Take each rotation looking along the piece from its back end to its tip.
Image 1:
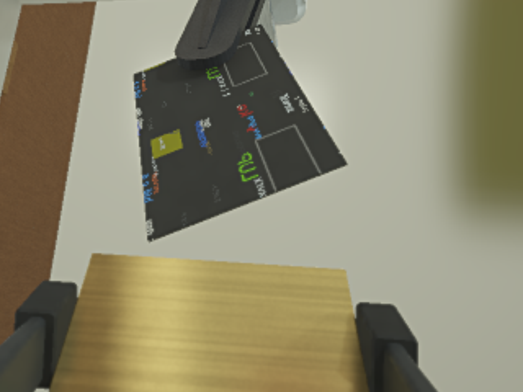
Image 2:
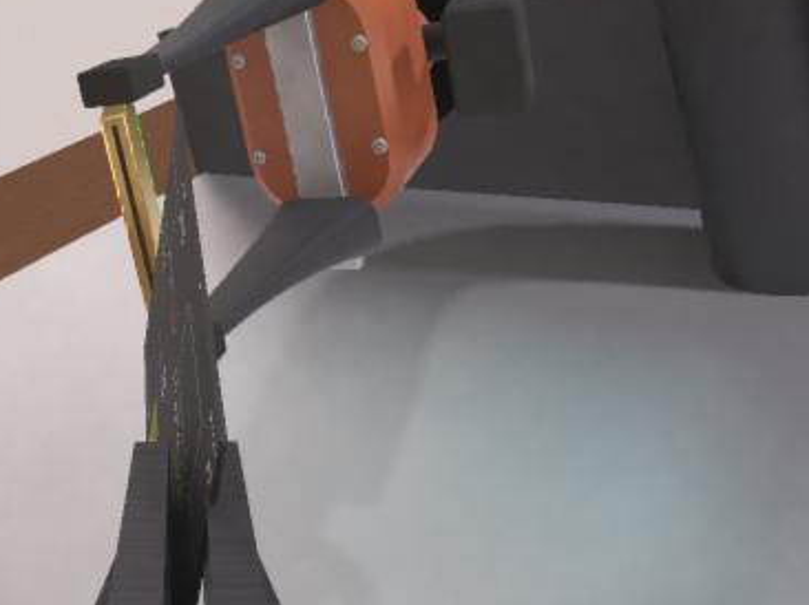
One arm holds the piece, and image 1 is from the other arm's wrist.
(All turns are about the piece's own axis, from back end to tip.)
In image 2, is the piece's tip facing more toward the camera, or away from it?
away
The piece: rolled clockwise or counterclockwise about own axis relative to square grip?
clockwise
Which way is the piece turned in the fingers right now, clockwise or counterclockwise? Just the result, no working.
clockwise
